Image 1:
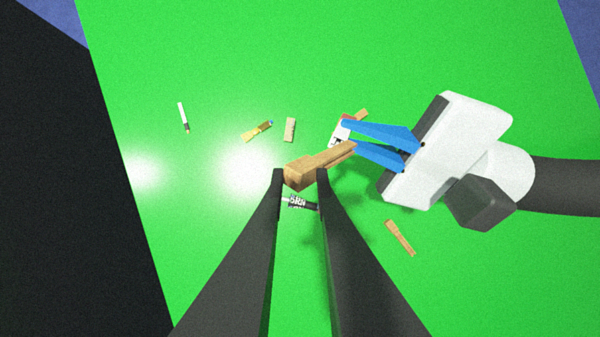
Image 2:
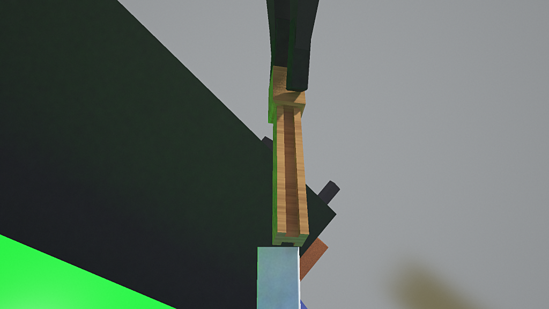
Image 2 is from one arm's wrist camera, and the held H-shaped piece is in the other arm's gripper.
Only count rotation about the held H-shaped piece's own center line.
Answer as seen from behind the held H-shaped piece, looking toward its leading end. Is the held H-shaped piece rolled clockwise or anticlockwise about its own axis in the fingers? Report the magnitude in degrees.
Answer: clockwise, 12°

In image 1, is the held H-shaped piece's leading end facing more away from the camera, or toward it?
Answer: away
